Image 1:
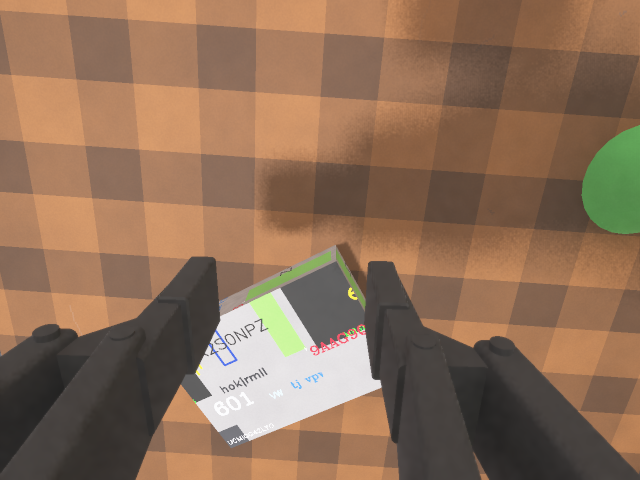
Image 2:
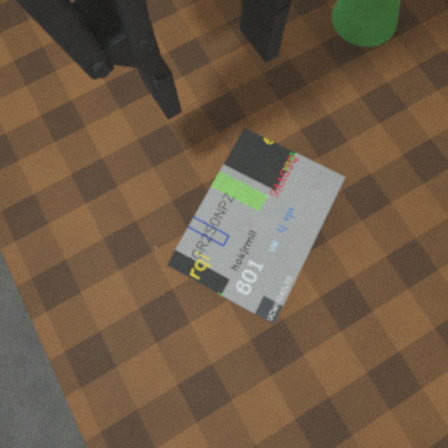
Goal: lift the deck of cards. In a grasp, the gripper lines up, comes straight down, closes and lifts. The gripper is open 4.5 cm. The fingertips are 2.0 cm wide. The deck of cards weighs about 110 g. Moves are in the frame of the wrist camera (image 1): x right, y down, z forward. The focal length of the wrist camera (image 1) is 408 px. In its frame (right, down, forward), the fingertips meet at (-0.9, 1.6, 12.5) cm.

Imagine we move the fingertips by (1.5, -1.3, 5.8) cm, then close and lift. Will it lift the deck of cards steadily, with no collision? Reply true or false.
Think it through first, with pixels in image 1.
Open fingertips: (283, 244) and (383, 246)
Their height above the table: 1.1 cm
Way in: clear.
The fingers overlap it by 0.9 cm from their tips.
They only catch its edge, so the first finger pushes it aside.
Answer: false

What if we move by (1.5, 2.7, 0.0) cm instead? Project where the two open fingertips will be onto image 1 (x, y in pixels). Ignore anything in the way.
(269, 379) and (416, 383)

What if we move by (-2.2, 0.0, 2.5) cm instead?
(175, 281) and (297, 285)

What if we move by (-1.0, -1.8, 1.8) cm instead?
(203, 231) and (331, 235)

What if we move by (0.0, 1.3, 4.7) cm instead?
(246, 306) and (353, 309)

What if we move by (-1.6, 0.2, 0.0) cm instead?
(164, 297) and (312, 301)

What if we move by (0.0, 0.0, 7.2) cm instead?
(255, 271) and (349, 274)

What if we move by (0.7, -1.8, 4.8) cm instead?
(262, 233) and (369, 235)
